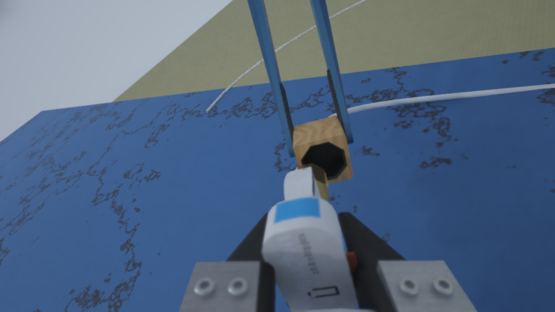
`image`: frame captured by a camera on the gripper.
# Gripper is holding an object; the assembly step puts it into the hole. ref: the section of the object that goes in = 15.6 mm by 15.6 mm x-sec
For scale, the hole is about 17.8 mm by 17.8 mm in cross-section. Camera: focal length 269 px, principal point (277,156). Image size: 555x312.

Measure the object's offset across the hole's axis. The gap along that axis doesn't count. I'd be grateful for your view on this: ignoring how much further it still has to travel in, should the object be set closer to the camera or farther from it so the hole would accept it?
closer

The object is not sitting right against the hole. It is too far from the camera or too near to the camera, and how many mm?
Too far from the camera, by 6 mm.

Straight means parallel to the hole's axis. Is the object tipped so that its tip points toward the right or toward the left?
Its tip points toward the right.

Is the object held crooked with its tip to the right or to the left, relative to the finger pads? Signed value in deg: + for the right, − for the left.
4

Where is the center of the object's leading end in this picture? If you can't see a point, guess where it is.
(309,177)

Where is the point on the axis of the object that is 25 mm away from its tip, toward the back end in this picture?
(310,214)

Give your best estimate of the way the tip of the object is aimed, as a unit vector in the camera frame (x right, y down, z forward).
[0.09, -0.48, 0.87]

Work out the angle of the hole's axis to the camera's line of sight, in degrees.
30

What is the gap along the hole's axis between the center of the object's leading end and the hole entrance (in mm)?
1

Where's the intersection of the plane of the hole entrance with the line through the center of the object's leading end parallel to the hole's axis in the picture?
(309,176)
